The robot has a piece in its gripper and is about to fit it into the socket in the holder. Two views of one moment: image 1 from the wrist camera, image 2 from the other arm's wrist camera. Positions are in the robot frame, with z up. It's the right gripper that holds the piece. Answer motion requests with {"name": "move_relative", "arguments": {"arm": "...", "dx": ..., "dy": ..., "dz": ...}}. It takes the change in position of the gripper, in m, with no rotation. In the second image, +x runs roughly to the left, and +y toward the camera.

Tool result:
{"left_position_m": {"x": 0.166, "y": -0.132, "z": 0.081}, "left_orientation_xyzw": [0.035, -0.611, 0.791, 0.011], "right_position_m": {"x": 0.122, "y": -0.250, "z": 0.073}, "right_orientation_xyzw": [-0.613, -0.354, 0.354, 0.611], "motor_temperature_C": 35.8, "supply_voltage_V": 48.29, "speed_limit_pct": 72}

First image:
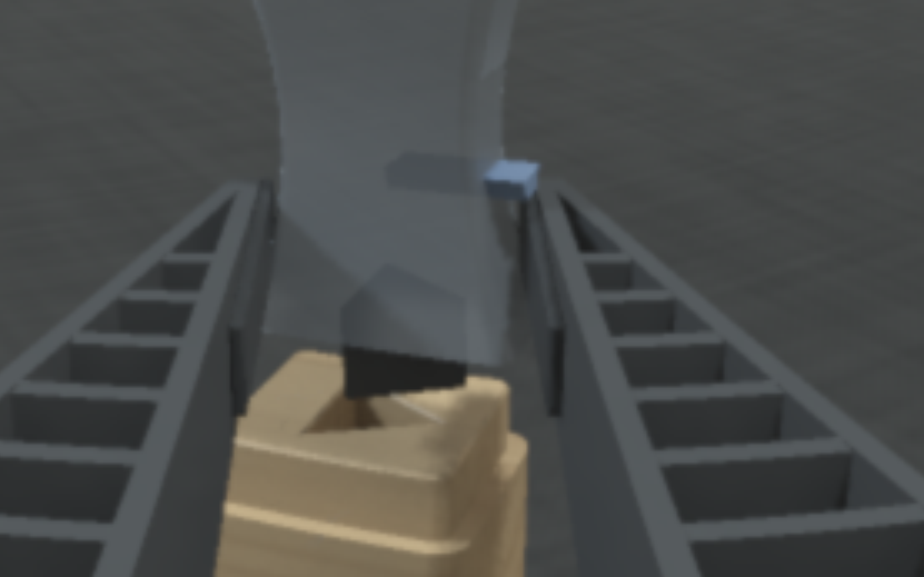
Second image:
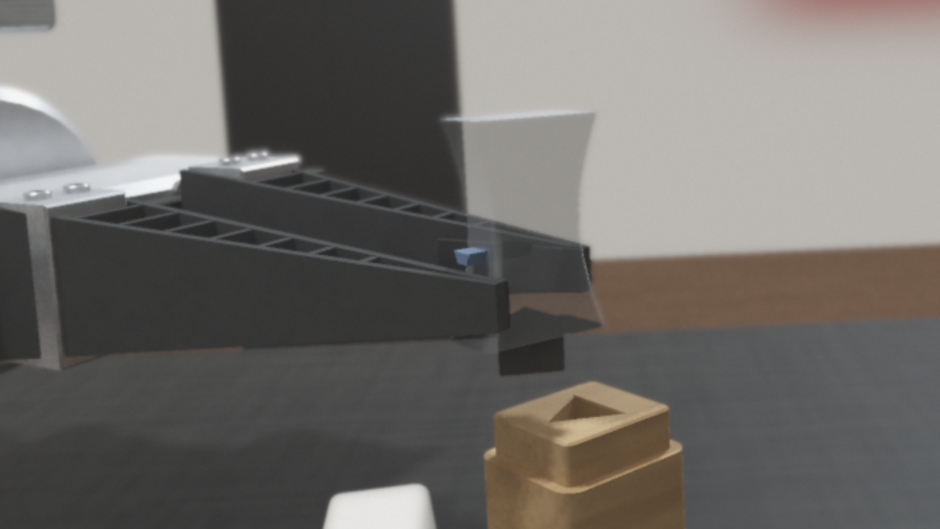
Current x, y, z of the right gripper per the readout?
{"x": 0.122, "y": -0.250, "z": 0.073}
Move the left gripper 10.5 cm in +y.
{"name": "move_relative", "arguments": {"arm": "left", "dx": 0.000, "dy": 0.105, "dz": 0.000}}
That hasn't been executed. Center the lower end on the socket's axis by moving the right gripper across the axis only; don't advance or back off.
{"name": "move_relative", "arguments": {"arm": "right", "dx": -0.008, "dy": 0.001, "dz": 0.000}}
